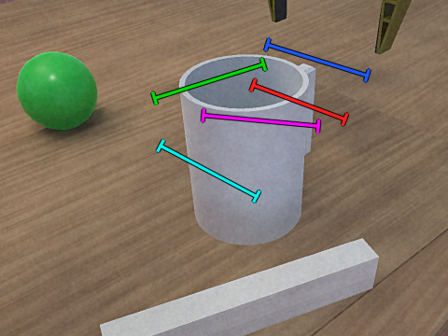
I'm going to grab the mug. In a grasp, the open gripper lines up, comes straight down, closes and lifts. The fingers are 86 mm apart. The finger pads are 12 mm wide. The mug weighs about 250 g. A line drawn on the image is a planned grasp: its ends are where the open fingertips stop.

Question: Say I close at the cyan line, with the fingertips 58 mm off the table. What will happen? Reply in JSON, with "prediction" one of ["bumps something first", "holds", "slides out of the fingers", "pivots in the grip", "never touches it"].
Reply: {"prediction": "slides out of the fingers"}
